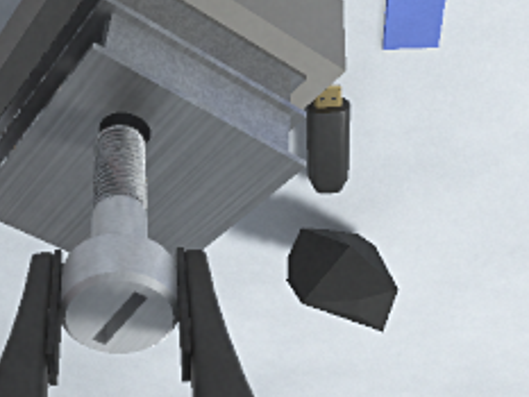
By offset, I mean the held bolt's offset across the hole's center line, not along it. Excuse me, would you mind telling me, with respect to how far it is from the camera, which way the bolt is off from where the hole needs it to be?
Too far from the camera
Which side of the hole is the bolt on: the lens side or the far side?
the far side
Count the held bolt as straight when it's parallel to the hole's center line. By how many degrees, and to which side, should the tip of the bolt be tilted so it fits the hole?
6° to the right
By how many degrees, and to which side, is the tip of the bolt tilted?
6° to the left
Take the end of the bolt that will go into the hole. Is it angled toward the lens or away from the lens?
Away from the lens
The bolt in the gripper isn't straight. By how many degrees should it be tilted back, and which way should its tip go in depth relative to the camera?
11°, tip toward the camera
